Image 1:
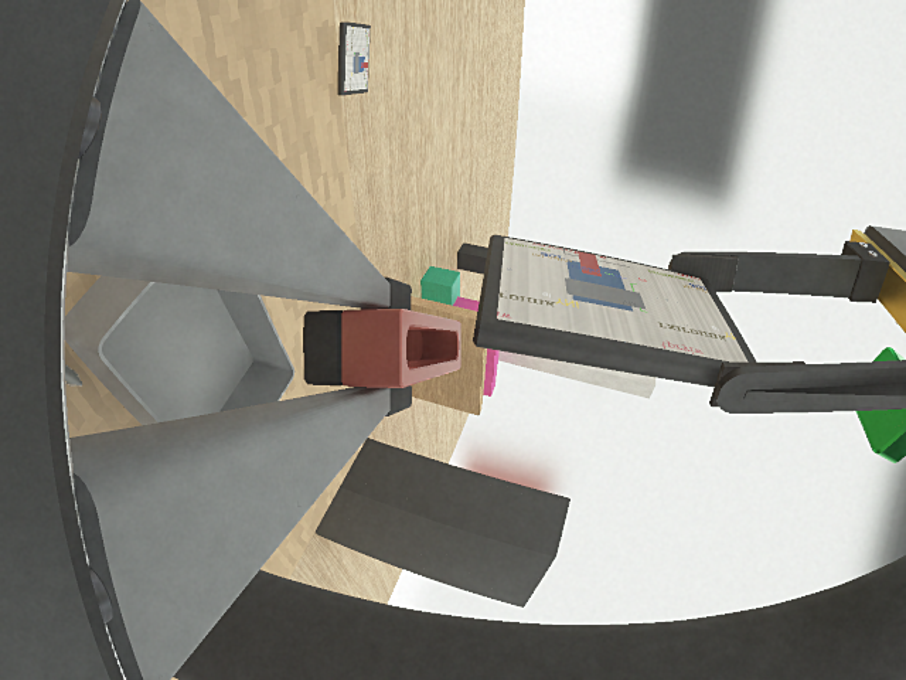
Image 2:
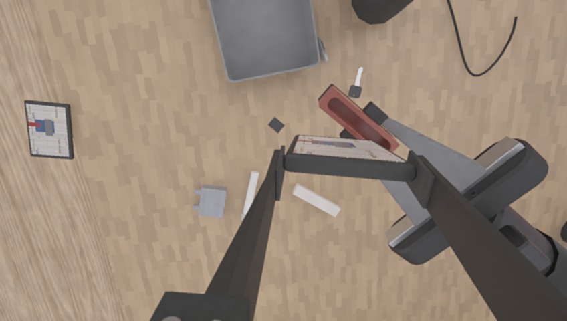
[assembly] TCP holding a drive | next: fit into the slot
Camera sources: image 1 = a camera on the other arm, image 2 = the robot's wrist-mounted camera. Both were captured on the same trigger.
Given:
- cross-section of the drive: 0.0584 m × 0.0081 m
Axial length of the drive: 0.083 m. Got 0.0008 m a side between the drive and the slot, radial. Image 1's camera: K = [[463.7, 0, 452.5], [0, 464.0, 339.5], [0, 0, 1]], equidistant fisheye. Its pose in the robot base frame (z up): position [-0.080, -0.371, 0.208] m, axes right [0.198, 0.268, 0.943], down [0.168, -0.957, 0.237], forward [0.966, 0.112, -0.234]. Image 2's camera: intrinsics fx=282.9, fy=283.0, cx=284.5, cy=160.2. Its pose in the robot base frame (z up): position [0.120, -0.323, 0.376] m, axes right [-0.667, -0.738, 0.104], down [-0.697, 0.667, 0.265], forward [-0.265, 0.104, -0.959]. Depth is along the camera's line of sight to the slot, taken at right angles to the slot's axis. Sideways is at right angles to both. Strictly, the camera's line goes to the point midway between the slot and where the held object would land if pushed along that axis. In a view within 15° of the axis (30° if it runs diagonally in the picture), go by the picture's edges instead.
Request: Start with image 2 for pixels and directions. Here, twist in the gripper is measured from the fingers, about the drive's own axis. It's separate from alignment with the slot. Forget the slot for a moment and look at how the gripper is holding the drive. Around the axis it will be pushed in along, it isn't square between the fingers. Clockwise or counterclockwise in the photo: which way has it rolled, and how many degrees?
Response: clockwise, 2.1 degrees

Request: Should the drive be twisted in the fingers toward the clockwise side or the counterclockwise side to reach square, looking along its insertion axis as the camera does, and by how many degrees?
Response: the counterclockwise side, 2.1 degrees

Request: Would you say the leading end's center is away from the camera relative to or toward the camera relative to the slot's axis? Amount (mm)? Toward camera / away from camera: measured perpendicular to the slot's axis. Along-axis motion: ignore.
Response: 0.8 mm away

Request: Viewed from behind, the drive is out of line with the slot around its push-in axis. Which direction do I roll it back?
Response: Clockwise

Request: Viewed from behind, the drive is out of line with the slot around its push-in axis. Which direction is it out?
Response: Counterclockwise

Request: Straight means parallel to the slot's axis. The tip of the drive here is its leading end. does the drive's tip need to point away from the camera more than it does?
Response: no
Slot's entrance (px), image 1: [438, 346]
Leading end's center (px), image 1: [482, 280]
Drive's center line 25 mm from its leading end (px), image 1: [564, 295]
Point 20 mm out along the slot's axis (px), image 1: [510, 346]
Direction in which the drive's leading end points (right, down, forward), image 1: [-0.98, -0.17, 0.04]
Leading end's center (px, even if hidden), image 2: [334, 142]
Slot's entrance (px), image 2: [360, 126]
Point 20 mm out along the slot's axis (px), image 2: [364, 135]
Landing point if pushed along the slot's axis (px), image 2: [332, 137]
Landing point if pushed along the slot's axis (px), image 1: [445, 281]

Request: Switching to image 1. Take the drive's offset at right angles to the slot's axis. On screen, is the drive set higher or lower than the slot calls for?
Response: higher

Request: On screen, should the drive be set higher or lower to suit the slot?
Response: lower
